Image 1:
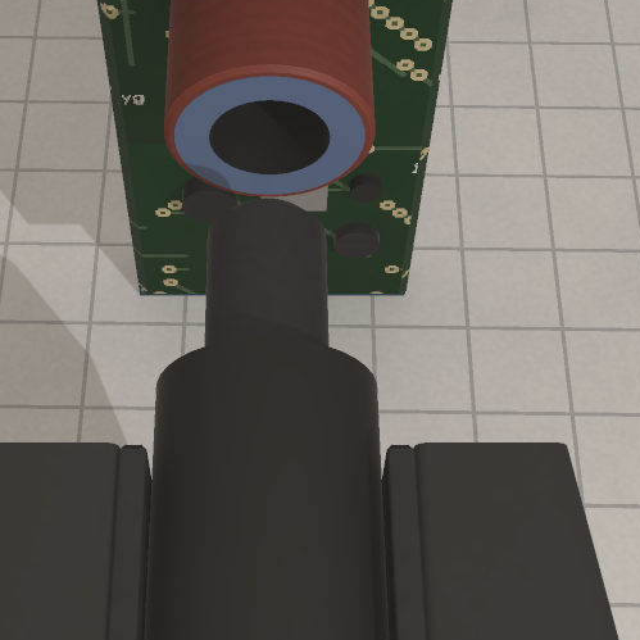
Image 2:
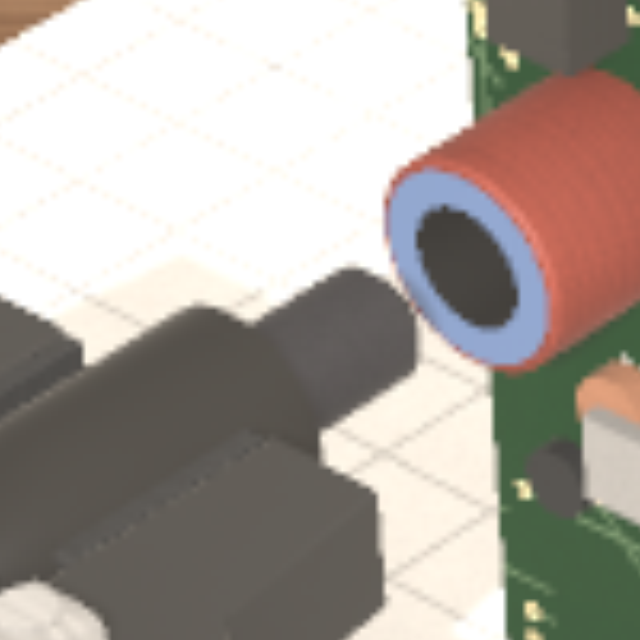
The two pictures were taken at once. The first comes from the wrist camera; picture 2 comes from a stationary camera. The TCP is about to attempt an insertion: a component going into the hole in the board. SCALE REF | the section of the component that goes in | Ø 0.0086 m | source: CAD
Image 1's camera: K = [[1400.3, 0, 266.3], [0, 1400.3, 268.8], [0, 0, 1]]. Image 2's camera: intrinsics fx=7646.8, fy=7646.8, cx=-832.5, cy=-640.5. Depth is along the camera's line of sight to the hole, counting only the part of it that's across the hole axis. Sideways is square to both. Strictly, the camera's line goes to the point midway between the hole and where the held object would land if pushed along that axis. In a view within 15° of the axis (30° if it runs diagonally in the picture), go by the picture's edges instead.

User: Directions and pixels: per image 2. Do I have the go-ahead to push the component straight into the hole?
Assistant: Yes. It's lined up and straight, so slide it straight in.
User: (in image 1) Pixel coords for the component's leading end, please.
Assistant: [266, 221]
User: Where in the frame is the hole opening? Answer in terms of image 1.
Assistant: [269, 138]
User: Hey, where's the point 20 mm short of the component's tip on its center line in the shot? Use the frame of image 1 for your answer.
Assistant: [266, 474]
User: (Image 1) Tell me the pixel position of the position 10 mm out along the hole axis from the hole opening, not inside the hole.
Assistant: [269, 248]
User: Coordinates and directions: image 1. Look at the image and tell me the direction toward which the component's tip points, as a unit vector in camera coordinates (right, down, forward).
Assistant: [0.00, -0.84, 0.54]
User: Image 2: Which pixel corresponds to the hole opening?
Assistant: [467, 267]
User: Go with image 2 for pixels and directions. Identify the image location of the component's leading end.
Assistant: [385, 315]
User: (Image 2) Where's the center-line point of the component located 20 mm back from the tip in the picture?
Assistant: [175, 447]
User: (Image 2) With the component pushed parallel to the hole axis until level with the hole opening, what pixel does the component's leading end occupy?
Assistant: [464, 265]
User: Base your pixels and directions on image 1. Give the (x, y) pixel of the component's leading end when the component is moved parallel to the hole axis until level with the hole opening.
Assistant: [266, 137]
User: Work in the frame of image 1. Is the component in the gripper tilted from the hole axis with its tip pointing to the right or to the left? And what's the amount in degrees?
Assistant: 0°
